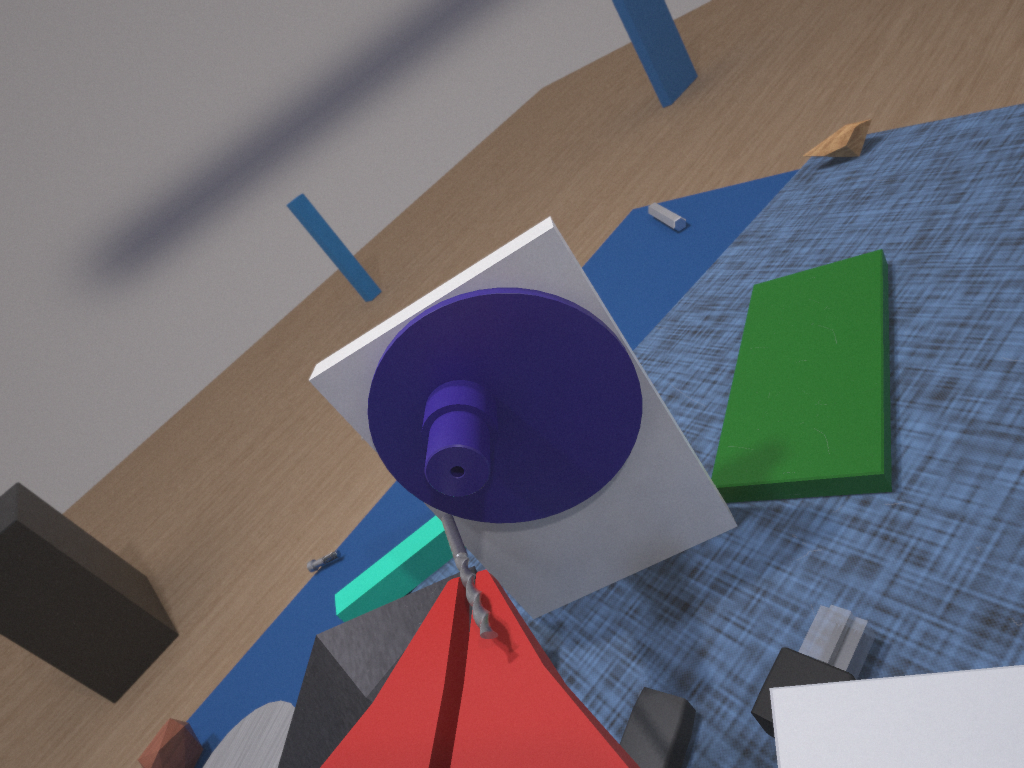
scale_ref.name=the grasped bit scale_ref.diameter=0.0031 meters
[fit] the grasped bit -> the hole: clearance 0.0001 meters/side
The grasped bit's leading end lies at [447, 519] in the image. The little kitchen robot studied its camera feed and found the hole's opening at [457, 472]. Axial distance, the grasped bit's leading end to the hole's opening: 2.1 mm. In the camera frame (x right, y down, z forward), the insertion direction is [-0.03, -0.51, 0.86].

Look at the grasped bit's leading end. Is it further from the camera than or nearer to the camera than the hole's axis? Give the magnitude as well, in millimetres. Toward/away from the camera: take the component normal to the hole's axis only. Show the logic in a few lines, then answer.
Leading end at [447, 519], hole at [457, 472]
Gap along the axis ≈ 2.1 mm
Pushed straight in, it lands at [447, 513]
Its miss has a component of 41.8 px further from the camera
Scale that way ≈ 3.15 px/mm
Offset = 41.8 / 3.15 = 13.3 mm
=> further, 13.3 mm
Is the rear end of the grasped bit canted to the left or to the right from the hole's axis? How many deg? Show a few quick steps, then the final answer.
Leading end at [447, 519]
50 mm back along its center line: [482, 617]
If it were straight, that would be at [432, 709]
The difference has a component of 42.3 px to the right
At about 5.66 px/mm, that's 42.3 / 5.66 = 7.5 mm
Its rear end leans asin(7.5 / 50) = 9° that way, so its leading end points to the left
=> right, 9°
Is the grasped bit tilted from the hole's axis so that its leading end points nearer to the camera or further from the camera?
further
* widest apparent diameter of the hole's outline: 14 px
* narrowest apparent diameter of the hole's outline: 11 px
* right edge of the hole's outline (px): [464, 472]
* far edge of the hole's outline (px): [457, 477]
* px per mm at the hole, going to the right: 4.2
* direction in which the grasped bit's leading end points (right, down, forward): [-0.22, -0.13, 0.97]
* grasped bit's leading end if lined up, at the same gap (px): [457, 477]
